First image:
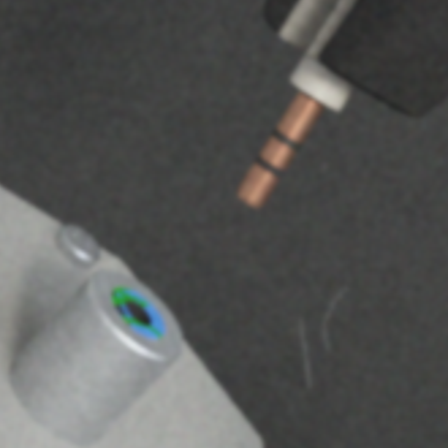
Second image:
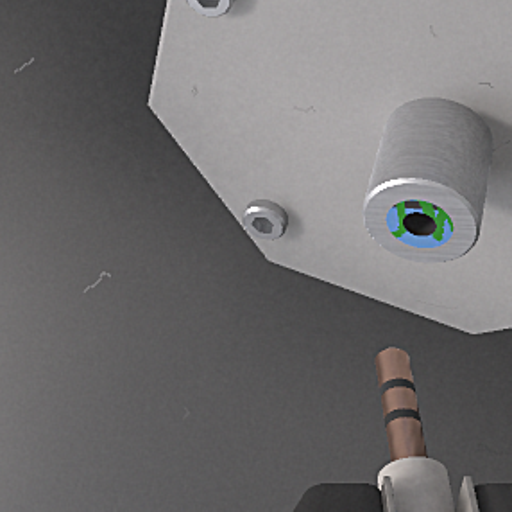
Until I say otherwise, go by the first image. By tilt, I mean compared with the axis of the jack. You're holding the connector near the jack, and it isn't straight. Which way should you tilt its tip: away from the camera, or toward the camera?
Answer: away
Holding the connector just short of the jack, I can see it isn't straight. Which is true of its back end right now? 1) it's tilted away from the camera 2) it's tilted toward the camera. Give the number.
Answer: 1
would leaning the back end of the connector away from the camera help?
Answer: no
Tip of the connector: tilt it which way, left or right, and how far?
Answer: 11° to the left
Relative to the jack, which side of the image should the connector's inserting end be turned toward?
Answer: Left
